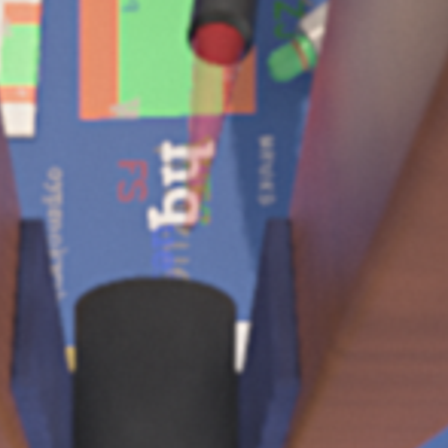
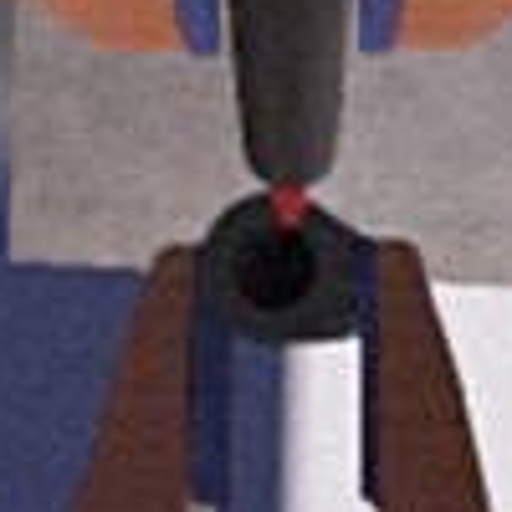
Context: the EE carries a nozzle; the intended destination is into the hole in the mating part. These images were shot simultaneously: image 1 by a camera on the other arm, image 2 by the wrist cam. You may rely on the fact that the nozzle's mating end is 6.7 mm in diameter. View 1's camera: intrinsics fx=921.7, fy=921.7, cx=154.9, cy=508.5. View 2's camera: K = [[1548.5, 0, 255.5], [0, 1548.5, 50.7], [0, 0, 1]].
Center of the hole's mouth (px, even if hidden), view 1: (155, 311)
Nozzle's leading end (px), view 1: (188, 227)
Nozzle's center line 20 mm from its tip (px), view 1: (209, 99)
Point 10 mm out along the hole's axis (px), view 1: (155, 229)
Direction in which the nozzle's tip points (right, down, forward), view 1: [-0.15, 0.93, -0.34]
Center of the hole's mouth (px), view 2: (273, 266)
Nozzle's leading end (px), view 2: (290, 220)
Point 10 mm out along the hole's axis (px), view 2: (259, 262)
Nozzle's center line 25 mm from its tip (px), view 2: (289, 159)
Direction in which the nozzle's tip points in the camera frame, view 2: [0.02, 0.34, 0.94]
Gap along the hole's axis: 12.7 mm
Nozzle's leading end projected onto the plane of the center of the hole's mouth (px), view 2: (305, 228)
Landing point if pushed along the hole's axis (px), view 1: (189, 326)

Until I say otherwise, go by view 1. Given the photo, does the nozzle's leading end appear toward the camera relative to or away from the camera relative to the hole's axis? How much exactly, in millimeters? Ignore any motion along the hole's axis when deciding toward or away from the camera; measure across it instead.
4.6 mm away

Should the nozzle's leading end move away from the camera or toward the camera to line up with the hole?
Toward

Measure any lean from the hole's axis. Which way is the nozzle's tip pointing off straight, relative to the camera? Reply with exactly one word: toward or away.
toward

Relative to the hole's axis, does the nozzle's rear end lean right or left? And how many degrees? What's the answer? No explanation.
8° right

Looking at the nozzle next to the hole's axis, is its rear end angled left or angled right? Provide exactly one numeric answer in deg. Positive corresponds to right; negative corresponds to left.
8
